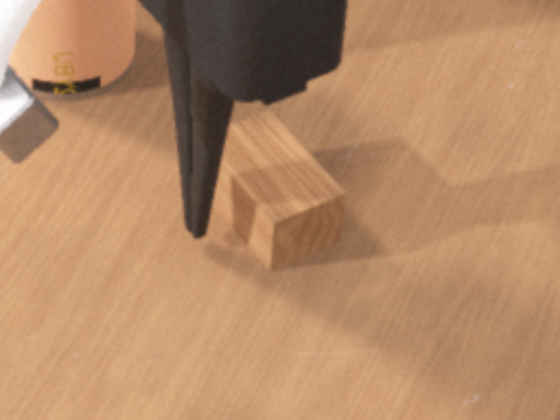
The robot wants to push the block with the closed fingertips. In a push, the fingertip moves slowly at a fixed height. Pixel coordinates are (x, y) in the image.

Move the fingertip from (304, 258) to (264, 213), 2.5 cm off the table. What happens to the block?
It slides, and turns clockwise by about 10° (seen from above).
